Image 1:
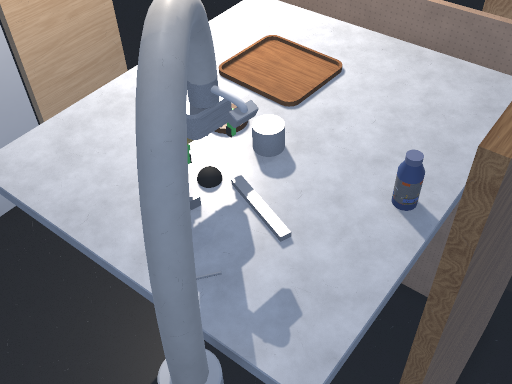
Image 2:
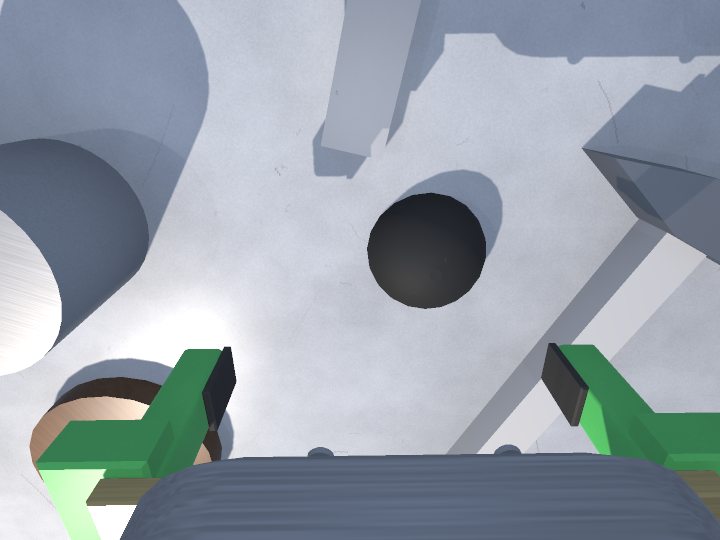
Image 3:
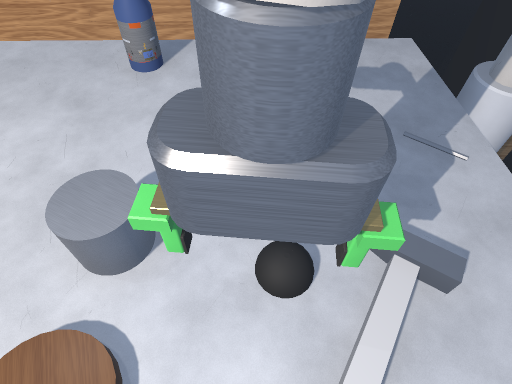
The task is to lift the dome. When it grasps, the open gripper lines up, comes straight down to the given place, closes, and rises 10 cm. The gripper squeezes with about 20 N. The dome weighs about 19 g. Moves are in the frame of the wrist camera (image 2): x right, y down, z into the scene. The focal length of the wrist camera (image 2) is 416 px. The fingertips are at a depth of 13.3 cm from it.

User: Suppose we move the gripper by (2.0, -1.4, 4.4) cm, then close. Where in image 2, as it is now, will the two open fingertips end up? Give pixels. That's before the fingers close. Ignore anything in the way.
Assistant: (312, 307) and (544, 305)

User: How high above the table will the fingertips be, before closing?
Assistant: 1.1 cm

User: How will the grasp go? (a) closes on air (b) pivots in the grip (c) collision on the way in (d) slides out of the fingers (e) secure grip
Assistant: d

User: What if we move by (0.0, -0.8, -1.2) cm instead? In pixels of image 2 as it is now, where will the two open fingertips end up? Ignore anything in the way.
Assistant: (221, 346) and (562, 342)

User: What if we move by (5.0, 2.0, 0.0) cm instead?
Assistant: (391, 428) and (701, 424)

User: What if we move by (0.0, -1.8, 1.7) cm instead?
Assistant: (248, 302) and (523, 299)

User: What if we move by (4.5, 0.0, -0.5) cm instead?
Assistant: (374, 367) and (696, 363)
